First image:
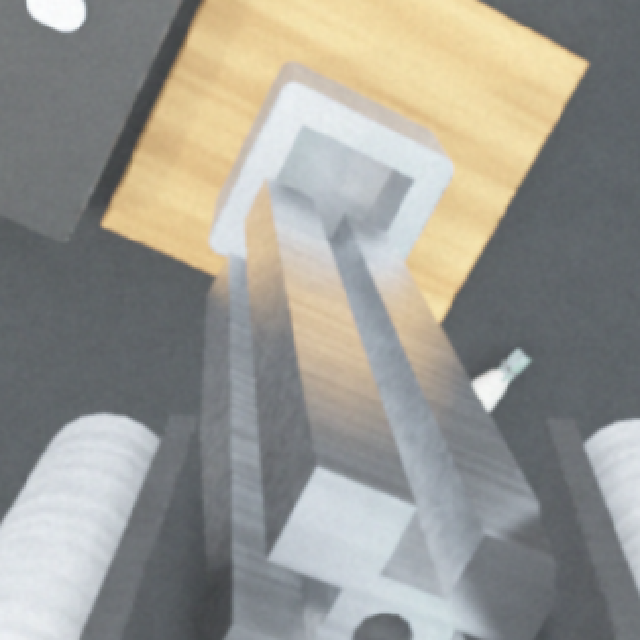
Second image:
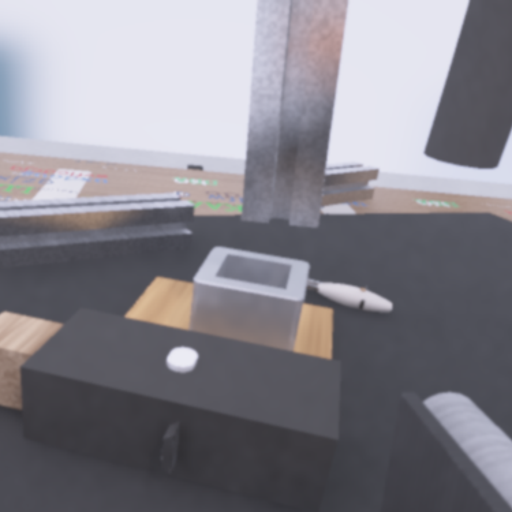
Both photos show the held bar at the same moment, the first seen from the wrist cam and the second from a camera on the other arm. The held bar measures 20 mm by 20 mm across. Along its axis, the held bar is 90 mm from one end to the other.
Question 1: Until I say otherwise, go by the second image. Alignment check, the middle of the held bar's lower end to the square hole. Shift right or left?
left
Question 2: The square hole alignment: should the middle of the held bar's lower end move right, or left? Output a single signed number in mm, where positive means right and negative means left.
-5.2
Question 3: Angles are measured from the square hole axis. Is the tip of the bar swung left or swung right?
It's swung right.
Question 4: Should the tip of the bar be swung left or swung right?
It should be swung left.
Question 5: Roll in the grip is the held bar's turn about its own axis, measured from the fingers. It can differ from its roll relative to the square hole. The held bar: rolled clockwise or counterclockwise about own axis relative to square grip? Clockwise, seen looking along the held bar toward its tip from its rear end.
clockwise
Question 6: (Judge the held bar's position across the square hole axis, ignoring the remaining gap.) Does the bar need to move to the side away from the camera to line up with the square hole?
Yes
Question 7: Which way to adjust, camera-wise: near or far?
Far.
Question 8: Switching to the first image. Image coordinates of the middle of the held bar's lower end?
(298, 264)
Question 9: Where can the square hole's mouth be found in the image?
(331, 206)
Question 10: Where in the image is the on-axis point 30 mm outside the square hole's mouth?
(342, 269)
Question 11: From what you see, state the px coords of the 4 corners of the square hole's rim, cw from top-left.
(302, 123), (415, 179), (358, 285), (247, 234)
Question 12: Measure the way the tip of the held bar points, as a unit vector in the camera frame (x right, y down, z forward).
[-0.15, -0.32, 0.94]
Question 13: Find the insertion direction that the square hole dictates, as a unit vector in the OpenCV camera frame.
[-0.11, -0.37, 0.92]
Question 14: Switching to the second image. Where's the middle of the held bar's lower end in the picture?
(282, 214)
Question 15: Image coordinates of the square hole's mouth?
(255, 270)
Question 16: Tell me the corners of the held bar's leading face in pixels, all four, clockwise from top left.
(251, 203), (320, 209), (318, 227), (241, 220)
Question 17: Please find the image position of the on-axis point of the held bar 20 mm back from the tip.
(290, 138)
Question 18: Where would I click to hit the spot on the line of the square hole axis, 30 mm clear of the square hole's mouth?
(271, 168)
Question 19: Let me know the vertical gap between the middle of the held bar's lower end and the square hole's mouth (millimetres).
19.0
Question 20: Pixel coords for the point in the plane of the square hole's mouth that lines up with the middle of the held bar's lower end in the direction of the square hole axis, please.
(271, 278)
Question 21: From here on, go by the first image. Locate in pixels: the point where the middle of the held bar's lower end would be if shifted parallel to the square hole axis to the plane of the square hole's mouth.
(295, 225)
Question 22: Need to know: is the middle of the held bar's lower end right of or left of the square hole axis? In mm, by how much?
6.2 mm left
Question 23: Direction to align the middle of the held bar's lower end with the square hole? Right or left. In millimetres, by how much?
6.2 mm right
